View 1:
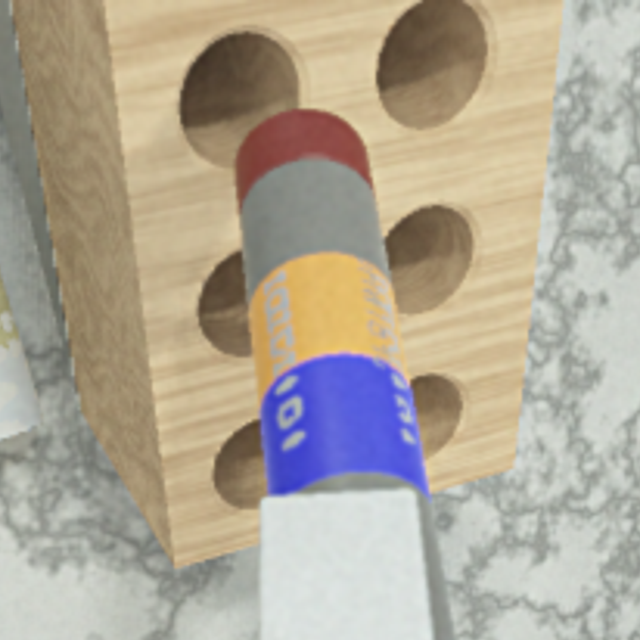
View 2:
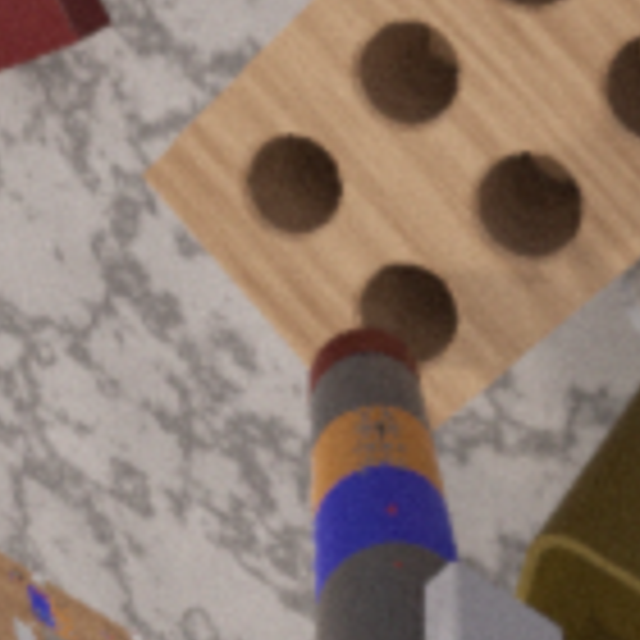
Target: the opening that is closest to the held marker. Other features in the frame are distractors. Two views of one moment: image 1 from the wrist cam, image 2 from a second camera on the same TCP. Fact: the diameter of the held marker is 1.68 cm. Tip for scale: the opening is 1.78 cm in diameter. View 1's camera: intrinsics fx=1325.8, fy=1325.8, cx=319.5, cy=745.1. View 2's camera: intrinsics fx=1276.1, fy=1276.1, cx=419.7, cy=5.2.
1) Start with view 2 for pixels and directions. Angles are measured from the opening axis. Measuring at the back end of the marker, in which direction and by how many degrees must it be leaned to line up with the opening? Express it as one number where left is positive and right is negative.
+23.0°
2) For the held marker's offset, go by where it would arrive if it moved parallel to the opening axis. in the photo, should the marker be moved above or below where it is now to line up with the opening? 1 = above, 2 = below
1
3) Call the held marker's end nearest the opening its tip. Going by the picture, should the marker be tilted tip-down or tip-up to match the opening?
tip-down
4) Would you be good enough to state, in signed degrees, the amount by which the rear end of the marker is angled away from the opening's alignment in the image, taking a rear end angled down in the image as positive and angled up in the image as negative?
+2.9°
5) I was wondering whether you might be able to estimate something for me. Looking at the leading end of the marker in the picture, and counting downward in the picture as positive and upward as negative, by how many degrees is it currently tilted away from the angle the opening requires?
-2.9°
